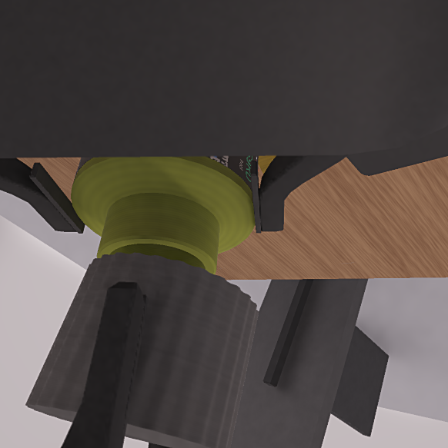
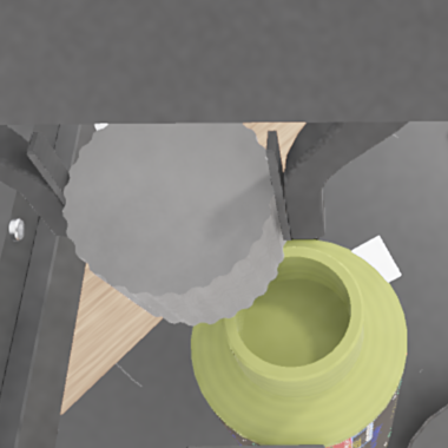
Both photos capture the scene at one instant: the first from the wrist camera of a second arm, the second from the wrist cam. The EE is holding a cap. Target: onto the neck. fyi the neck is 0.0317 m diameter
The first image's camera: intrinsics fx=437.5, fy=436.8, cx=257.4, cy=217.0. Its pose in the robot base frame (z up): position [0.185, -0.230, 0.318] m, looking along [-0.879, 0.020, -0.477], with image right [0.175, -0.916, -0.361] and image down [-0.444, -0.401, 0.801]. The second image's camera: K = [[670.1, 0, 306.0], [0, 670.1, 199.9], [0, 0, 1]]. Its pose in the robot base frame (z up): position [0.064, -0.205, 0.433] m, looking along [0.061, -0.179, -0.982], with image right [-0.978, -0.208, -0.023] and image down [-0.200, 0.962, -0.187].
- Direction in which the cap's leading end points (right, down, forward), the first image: [0.20, -0.83, 0.53]
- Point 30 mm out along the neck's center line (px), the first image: [137, 383]
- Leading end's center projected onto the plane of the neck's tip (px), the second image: [213, 269]
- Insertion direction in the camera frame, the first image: [0.02, -0.83, 0.55]
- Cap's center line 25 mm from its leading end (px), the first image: [133, 421]
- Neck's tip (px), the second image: [292, 309]
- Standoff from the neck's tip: 15.9 mm
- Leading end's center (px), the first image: [174, 295]
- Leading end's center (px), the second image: [199, 238]
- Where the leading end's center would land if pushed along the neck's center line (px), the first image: [182, 231]
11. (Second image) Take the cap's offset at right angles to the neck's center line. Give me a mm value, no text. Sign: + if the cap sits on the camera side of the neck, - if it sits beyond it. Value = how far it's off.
-15.6
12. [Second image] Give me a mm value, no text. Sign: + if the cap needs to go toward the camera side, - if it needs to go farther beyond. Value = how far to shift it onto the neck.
15.6
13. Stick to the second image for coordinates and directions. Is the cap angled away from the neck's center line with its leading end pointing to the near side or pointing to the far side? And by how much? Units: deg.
Far side, 10 degrees
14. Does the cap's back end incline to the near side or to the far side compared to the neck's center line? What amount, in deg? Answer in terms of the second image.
Near side, 10 degrees
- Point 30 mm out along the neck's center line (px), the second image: [279, 248]
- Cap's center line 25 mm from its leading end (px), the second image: [170, 195]
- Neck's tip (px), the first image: [157, 267]
